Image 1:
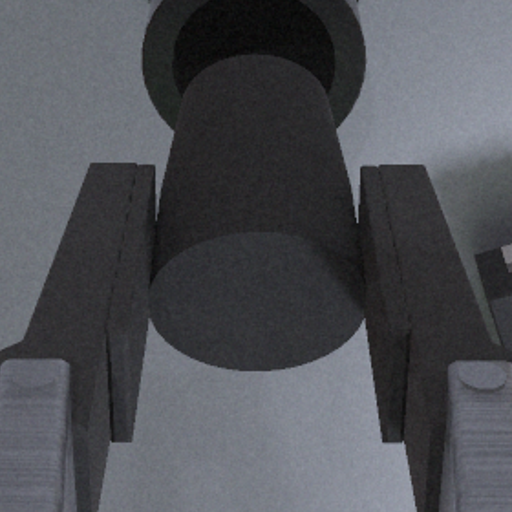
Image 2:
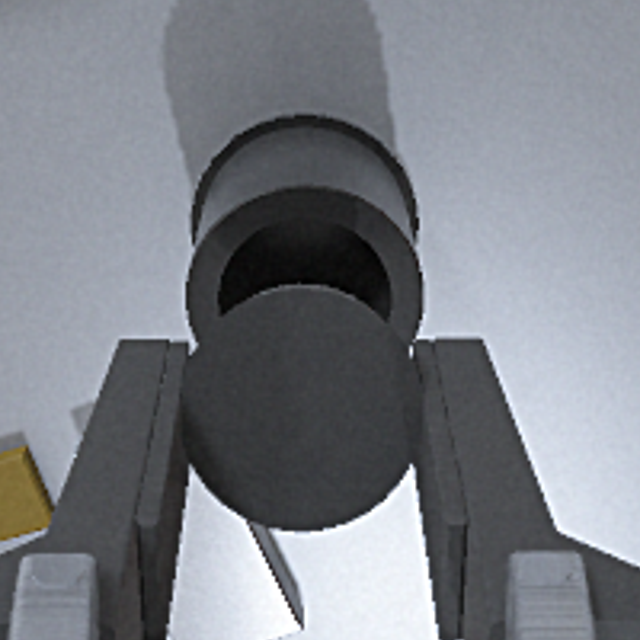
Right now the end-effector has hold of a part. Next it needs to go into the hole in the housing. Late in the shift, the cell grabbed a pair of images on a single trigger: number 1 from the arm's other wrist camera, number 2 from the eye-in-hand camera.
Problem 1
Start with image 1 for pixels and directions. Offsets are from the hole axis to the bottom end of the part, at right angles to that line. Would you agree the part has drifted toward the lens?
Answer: Yes
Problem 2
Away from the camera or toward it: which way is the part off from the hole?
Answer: toward
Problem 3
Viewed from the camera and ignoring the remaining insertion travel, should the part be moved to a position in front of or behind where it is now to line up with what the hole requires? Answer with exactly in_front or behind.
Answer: behind
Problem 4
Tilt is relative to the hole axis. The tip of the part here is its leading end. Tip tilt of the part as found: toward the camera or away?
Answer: As found, the tip is tilted 16° toward the camera.
